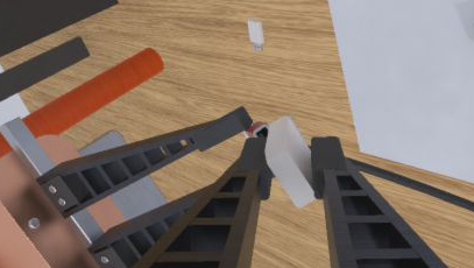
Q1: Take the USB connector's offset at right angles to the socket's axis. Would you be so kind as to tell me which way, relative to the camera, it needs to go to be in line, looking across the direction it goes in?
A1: Toward the camera

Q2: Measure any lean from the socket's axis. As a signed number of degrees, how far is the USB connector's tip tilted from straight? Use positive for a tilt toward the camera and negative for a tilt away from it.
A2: -13.0°

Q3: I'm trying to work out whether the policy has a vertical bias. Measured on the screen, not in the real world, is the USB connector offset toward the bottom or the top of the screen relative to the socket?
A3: Top

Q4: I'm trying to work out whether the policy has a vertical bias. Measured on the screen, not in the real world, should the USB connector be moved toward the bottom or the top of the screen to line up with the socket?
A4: Bottom

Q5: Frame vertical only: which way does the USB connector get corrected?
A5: Toward the bottom

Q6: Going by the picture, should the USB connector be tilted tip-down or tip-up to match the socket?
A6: tip-down

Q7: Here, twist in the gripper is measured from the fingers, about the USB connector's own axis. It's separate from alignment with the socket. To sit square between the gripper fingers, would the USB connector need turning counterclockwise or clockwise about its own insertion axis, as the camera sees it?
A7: Clockwise
